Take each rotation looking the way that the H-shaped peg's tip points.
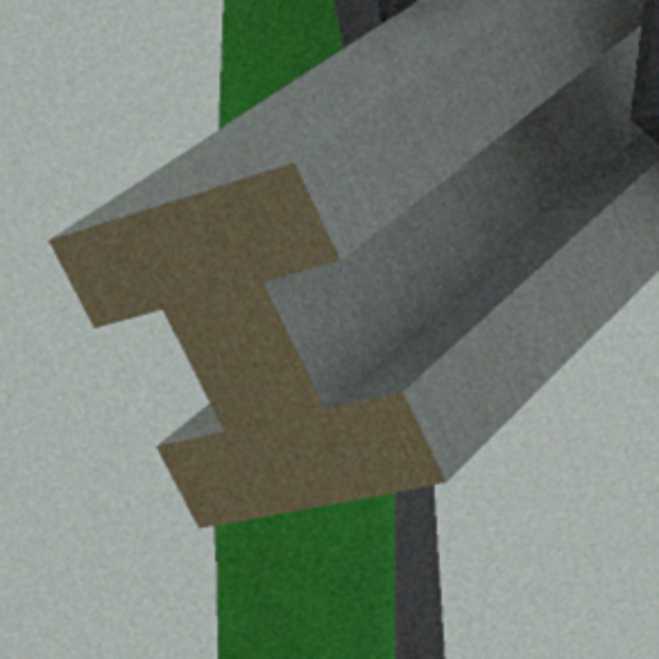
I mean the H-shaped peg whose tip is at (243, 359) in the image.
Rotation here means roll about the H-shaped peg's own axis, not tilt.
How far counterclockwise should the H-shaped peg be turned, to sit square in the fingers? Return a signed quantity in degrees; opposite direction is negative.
5.8
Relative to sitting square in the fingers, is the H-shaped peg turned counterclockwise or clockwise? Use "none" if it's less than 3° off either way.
clockwise
